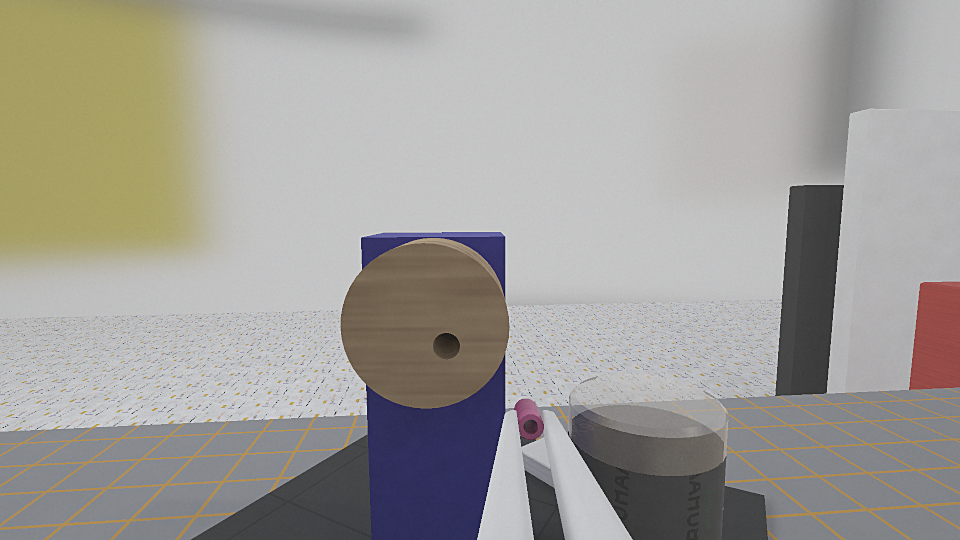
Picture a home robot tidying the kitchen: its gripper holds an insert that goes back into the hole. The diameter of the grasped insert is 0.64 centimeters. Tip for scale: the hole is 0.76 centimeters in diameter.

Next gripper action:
Tilt the insert's tail end 9° away from the viewer, pivoting on its tip. Shift the insert 21.4 mm to the left and 17.1 mm toward the viewer. Then slide it straight in.
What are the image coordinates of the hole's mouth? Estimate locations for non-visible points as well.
(446, 346)
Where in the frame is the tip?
(525, 410)
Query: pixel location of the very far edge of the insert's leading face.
(526, 421)
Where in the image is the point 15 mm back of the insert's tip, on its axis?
(530, 426)
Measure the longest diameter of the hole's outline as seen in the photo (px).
27 px
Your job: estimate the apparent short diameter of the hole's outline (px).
26 px
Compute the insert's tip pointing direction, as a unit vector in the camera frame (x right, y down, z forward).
[0.01, 0.03, 1.00]
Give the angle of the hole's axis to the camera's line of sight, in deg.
17°
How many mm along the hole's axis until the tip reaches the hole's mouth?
5.0 mm
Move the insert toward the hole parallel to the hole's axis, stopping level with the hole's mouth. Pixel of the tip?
(524, 402)
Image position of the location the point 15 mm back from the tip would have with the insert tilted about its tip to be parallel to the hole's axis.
(531, 435)
